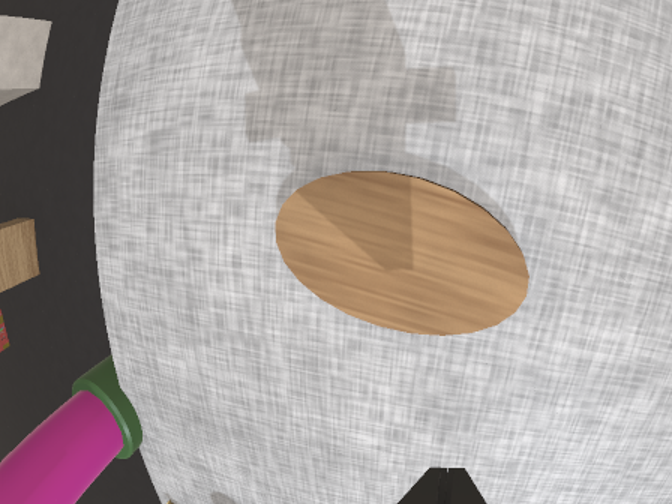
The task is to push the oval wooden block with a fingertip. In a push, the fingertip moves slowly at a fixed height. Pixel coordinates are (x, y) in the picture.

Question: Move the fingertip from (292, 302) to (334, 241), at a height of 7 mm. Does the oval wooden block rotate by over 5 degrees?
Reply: Yes

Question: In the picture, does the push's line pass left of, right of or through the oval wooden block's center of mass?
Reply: Left of it

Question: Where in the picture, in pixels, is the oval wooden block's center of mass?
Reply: (399, 252)

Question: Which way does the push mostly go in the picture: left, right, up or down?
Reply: up
